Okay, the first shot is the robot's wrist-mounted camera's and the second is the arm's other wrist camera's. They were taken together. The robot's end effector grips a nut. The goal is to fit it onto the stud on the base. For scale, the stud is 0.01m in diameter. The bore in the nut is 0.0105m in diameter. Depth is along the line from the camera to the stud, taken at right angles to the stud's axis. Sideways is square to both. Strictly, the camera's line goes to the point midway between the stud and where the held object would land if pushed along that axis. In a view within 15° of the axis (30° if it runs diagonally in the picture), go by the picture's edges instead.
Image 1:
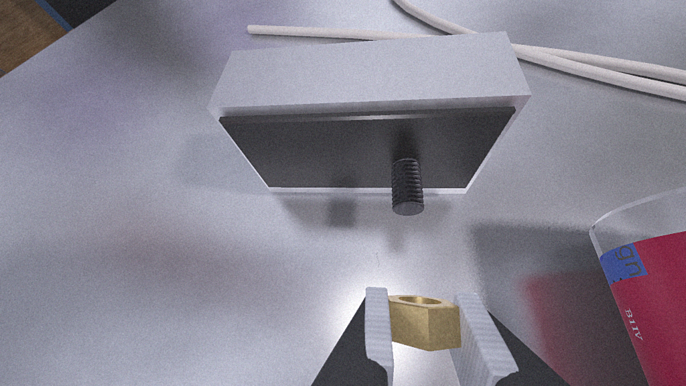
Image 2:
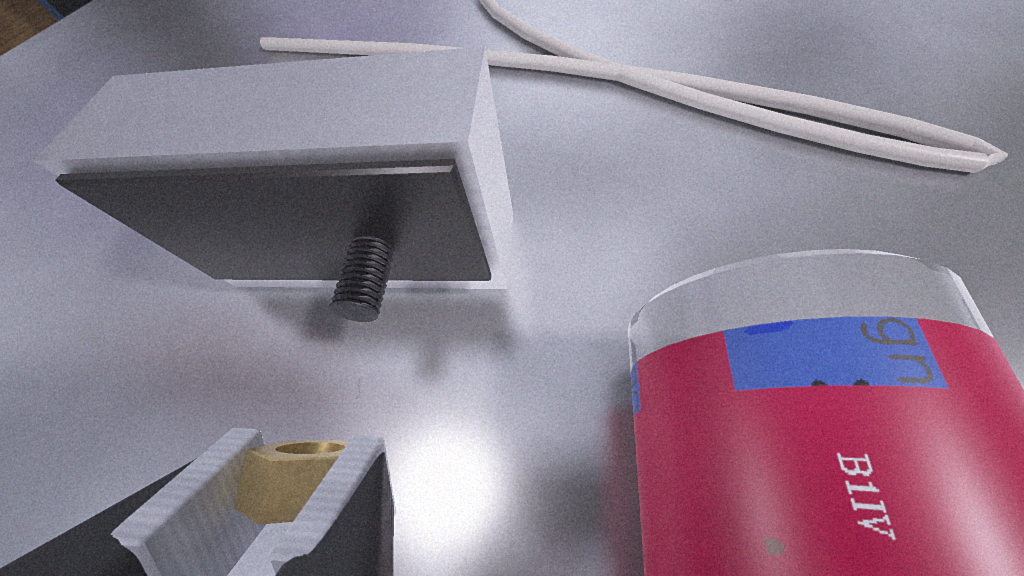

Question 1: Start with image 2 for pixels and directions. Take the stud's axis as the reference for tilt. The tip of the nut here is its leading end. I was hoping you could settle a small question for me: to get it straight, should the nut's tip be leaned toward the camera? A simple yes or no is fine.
No
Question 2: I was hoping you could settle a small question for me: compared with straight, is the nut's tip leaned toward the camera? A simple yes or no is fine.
Yes
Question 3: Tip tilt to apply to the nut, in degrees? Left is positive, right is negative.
-7°
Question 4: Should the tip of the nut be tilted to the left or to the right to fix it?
The tip should be tilted to the right.
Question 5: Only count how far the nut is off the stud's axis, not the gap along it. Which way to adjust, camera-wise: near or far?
Far.
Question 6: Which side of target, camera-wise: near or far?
Near.
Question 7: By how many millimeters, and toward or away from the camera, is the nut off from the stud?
2.7 mm toward the camera.
